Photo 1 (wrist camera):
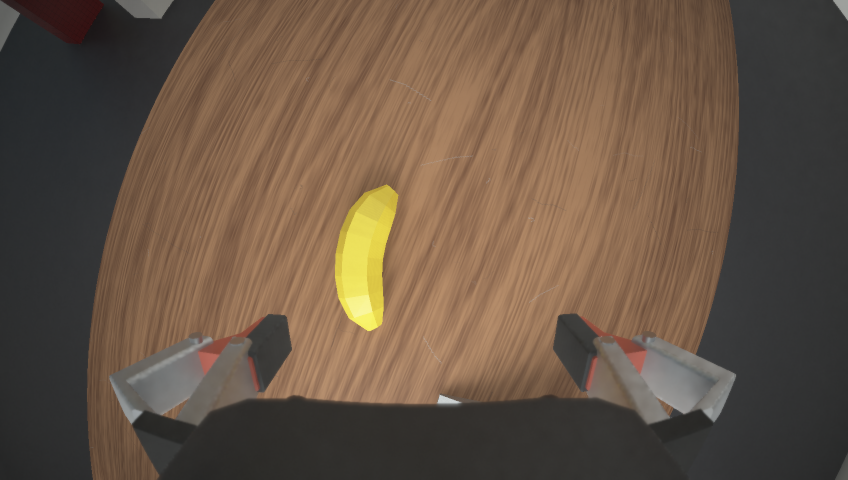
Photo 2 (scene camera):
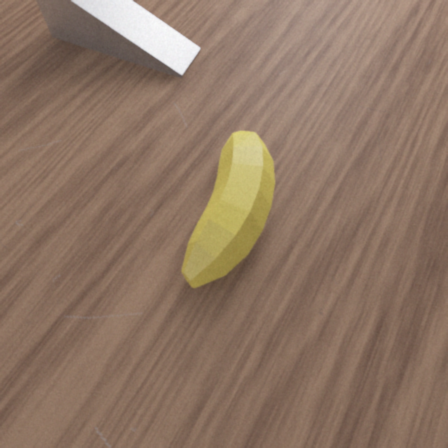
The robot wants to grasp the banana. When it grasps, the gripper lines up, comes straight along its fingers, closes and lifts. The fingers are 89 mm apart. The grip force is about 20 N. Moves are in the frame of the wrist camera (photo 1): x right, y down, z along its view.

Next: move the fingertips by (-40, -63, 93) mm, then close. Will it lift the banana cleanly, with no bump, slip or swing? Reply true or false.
false

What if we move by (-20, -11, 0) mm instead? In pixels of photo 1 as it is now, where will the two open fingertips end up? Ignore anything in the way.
(237, 298) and (499, 302)

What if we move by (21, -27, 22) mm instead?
(361, 251) and (585, 250)
